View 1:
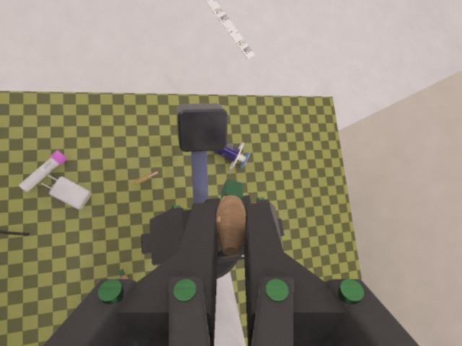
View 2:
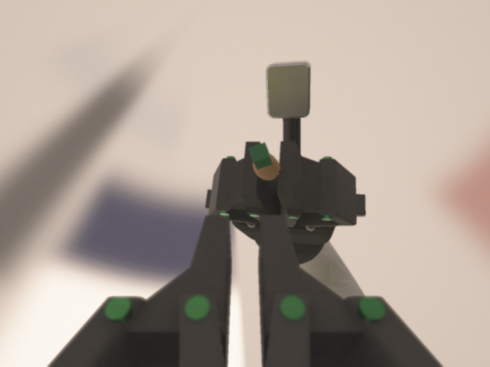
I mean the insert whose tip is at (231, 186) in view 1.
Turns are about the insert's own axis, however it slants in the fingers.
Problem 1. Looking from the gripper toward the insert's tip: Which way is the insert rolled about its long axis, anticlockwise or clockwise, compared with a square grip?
clockwise
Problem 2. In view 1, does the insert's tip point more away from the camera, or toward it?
away
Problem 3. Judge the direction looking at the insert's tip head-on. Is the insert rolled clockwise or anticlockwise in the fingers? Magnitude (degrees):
20° anticlockwise
